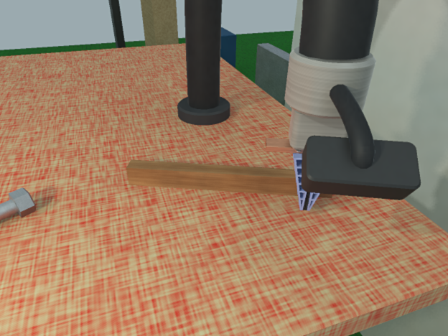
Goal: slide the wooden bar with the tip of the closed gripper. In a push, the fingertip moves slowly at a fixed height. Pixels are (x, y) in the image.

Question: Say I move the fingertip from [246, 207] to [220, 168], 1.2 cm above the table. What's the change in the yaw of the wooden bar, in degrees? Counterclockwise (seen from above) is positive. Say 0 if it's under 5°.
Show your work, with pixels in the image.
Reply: In the image, it goes mostly up.
The center of mass is at [228, 178].
The push's line passes through the center of mass.
Pushing up, through the center of mass, slides it with almost no turn.
Answer: 0
